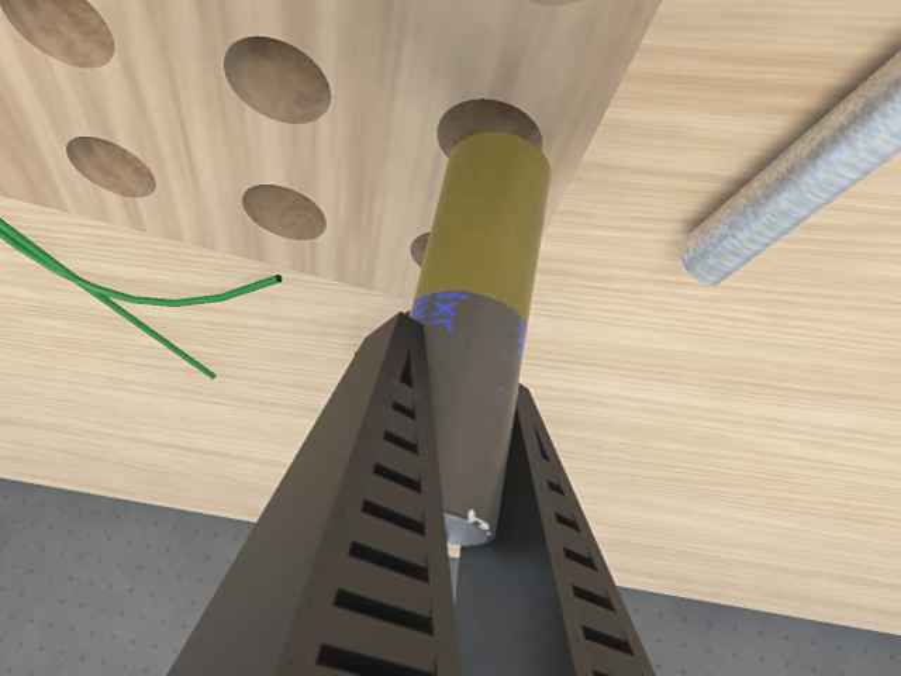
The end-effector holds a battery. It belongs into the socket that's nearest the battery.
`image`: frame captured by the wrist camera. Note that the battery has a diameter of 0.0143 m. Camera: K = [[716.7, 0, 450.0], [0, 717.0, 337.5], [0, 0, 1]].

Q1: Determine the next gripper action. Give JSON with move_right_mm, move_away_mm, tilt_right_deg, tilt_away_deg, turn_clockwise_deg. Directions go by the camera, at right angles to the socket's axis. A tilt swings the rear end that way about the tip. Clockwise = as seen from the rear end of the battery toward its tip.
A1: {"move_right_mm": -2.3, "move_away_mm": 2.9, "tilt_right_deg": 0, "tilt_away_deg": 0, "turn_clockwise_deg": 0}
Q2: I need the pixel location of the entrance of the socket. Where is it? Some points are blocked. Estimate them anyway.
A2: (489, 140)
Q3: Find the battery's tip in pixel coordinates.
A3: (499, 168)
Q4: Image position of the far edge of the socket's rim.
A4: (482, 176)
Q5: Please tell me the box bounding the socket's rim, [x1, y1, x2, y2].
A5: [436, 98, 542, 177]
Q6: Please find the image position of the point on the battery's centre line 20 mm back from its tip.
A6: (475, 289)
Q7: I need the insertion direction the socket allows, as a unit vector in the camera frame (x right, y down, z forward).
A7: [0.19, -0.86, 0.47]
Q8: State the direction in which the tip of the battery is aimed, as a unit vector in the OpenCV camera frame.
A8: [0.19, -0.86, 0.47]
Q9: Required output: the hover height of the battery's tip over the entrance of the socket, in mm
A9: 7.4
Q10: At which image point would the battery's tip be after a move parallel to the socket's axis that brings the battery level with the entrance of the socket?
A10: (507, 129)
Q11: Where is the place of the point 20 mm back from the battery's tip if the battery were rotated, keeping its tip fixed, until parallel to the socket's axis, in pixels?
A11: (475, 289)
